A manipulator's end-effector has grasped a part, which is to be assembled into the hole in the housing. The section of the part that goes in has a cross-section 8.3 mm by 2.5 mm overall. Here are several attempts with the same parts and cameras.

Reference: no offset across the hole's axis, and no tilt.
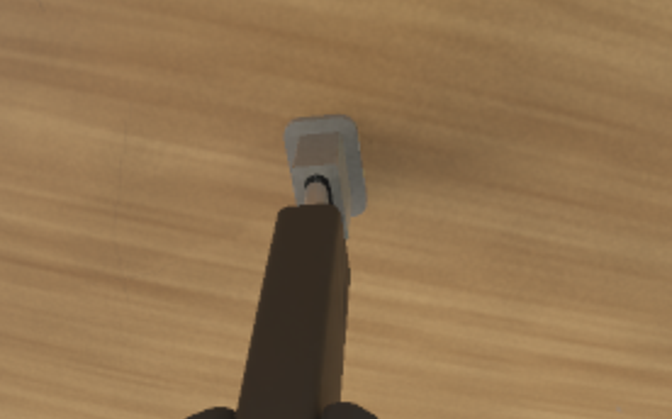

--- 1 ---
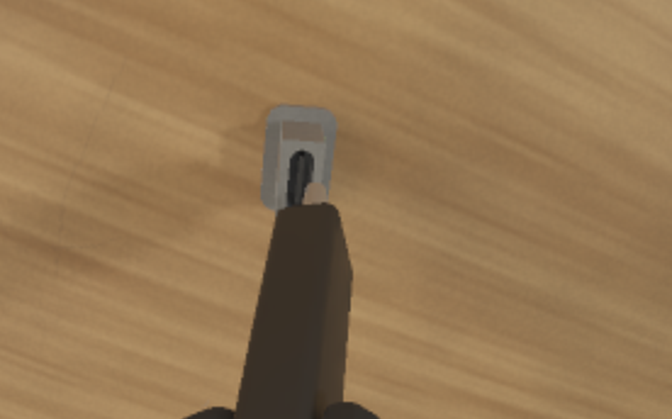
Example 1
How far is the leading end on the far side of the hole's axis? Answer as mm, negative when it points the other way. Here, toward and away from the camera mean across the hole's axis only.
+1
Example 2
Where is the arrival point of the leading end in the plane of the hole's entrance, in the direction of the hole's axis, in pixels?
(317, 190)
